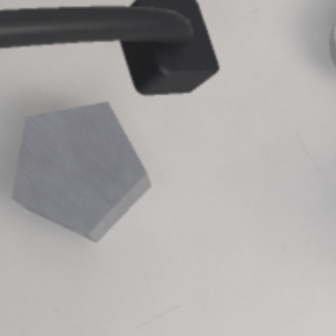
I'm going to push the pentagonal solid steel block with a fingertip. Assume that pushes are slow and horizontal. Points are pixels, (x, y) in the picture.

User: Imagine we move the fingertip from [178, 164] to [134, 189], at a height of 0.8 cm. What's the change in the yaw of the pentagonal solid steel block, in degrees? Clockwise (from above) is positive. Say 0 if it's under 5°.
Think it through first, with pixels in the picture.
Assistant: In the picture, it goes mostly left.
The center of mass is at [81, 171]. Projected to the push's height, it's at [84, 175].
The push's line passes below the center of mass.
Pushing left, below the center of mass, turns it clockwise.
Answer: 11
